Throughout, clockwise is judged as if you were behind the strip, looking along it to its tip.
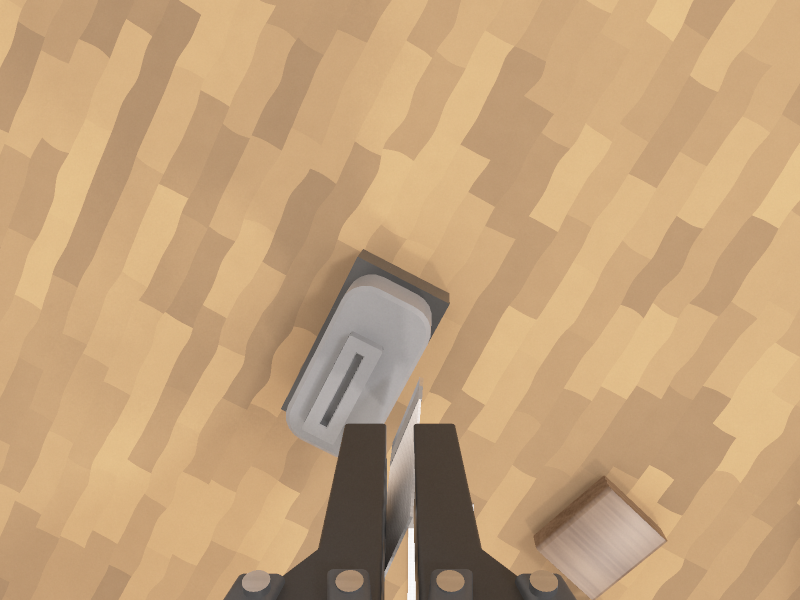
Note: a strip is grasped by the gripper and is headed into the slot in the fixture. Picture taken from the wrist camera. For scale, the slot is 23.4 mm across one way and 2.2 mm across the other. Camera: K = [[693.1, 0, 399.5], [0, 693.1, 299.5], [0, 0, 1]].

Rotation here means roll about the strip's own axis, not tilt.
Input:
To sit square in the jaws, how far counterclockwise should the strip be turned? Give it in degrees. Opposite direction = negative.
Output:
19

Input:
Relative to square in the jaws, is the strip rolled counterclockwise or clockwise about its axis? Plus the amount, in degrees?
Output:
19 degrees clockwise
